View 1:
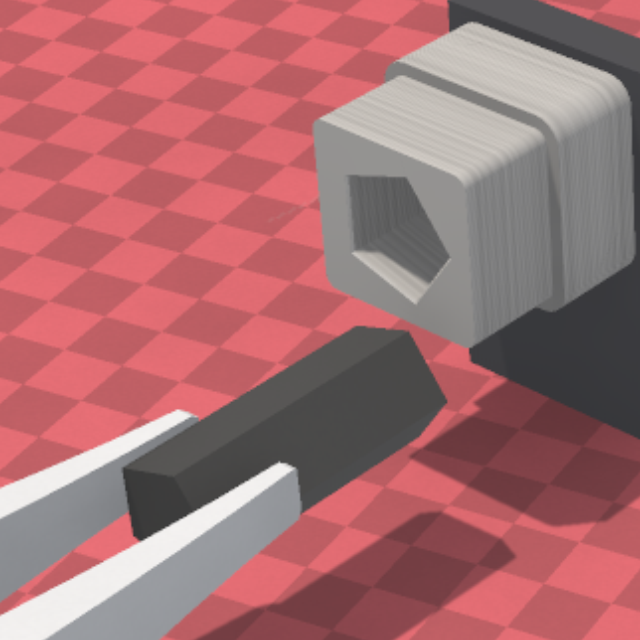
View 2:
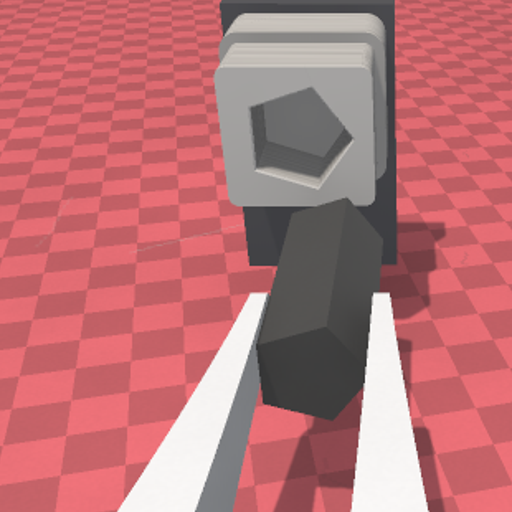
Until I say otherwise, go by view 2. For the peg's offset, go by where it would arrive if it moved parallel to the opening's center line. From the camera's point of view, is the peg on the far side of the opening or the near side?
The far side
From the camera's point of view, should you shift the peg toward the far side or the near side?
The near side
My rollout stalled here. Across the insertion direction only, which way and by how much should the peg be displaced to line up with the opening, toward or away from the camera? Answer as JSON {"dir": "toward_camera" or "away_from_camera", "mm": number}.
{"dir": "toward_camera", "mm": 15.0}
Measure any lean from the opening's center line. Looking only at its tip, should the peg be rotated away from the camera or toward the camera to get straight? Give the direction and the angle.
Away from the camera, 2°
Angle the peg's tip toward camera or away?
away
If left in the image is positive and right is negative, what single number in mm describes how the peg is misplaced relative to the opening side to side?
-10.0 mm
